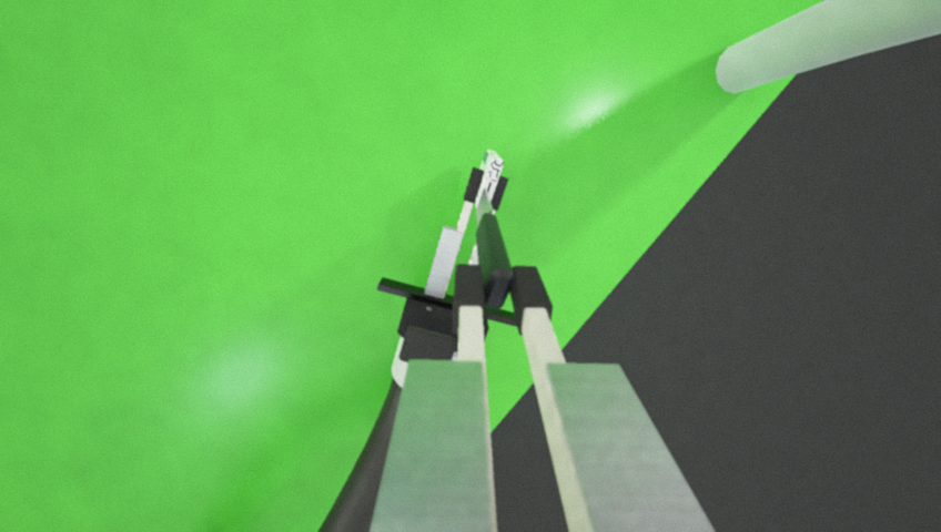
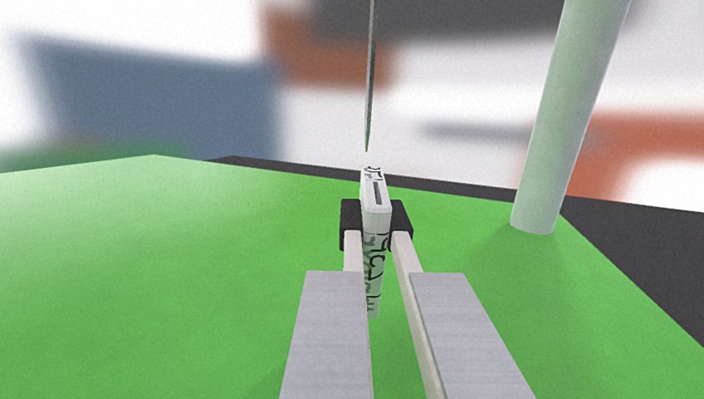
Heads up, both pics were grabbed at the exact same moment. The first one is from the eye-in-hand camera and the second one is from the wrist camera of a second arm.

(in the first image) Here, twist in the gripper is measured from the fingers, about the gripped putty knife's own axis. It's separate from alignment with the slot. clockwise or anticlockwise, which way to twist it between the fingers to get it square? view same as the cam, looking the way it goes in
anticlockwise
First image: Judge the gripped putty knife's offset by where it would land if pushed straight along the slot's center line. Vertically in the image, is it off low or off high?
High
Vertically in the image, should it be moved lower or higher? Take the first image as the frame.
Lower
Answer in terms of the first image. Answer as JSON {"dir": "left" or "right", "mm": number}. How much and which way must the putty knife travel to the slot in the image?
{"dir": "right", "mm": 5.6}
